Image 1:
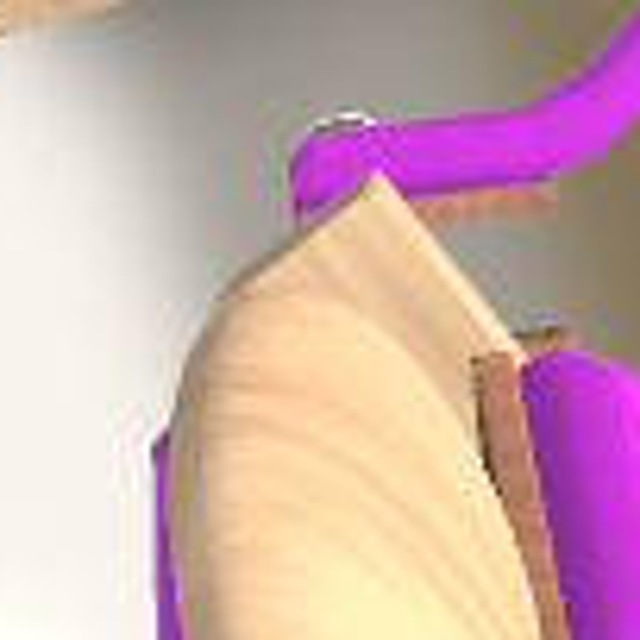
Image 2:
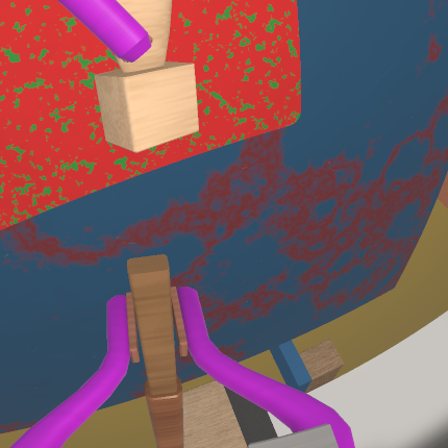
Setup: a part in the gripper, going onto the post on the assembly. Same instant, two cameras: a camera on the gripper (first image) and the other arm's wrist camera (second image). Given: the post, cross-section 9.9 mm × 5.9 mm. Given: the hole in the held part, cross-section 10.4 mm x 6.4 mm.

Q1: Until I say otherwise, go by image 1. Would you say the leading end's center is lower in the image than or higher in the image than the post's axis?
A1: higher
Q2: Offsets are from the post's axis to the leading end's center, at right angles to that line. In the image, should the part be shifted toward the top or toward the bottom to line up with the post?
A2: Toward the bottom
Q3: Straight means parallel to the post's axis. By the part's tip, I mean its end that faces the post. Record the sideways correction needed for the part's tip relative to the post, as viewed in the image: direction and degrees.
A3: Left, 2°
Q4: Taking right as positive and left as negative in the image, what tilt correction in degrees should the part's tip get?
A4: -2°
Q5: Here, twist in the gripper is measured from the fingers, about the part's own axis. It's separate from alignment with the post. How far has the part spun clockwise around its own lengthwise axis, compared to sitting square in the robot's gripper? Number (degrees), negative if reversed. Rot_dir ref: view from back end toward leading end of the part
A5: -31
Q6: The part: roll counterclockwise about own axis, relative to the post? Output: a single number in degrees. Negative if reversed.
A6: 31
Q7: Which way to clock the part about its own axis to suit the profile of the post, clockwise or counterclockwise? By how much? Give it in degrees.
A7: clockwise, 31 deg
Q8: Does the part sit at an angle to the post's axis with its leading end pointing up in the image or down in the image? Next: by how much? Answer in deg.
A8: up, 1 deg
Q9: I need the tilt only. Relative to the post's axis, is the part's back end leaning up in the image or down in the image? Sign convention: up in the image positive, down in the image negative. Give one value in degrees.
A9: -1
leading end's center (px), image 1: [382, 332]
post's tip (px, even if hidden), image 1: [351, 321]
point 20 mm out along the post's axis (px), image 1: [353, 369]
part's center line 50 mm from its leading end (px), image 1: [360, 611]
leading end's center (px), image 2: [152, 135]
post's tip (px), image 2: [147, 264]
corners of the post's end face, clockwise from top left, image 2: [126, 258], [166, 253], [169, 269], [127, 275]
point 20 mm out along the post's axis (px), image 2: [138, 191]
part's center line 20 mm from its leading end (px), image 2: [138, 28]
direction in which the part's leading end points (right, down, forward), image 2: [0.12, 0.79, 0.60]
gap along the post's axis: 3.25 cm
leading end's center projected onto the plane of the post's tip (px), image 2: [164, 267]
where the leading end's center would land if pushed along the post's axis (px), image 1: [372, 262]
